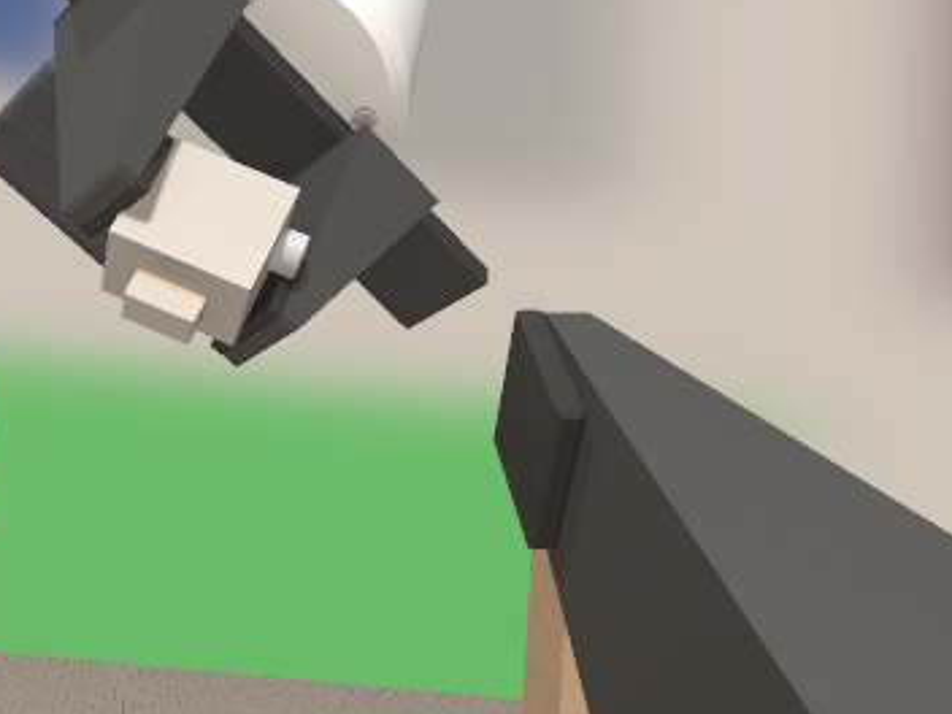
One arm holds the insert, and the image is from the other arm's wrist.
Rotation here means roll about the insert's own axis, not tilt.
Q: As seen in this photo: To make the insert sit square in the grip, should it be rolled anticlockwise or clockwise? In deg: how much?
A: clockwise, 30°
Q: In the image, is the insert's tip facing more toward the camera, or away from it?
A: toward
